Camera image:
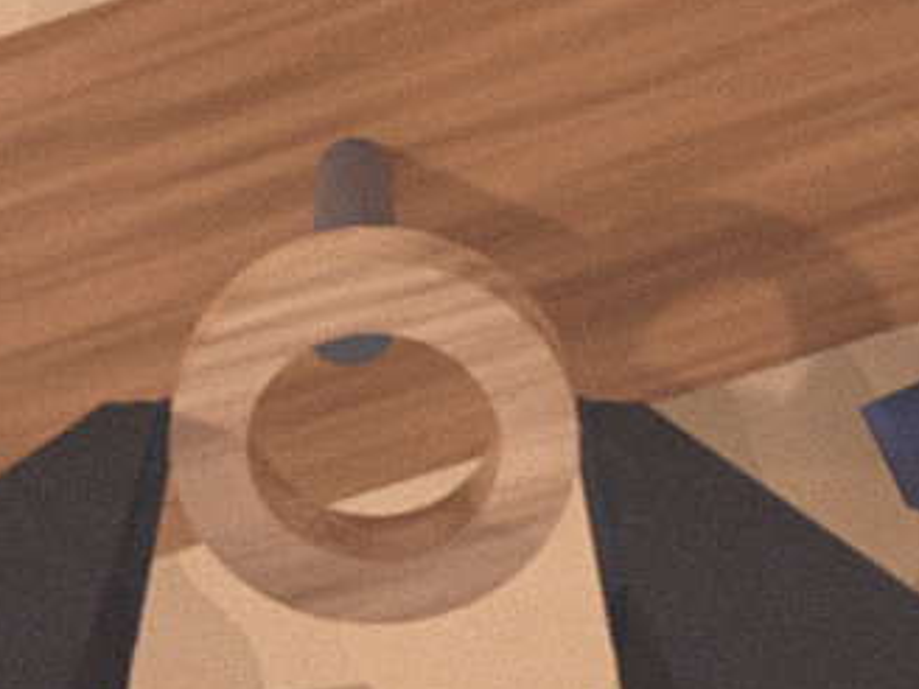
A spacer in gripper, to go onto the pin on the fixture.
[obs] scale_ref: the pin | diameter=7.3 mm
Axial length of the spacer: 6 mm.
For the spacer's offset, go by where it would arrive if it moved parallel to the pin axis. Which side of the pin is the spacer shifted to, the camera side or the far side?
The far side, 2.7 mm.
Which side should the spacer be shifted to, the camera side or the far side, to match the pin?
The camera side, 2.7 mm.
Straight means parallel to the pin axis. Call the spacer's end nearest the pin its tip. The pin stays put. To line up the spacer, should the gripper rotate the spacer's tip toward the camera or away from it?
Rotate the tip 3.9° away from the camera.
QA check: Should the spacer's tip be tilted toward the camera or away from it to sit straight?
The tip should be tilted 3.9° away from the camera.
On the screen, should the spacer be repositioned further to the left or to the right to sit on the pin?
It should be repositioned further to the left.
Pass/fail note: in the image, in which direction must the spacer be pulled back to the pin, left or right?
Left
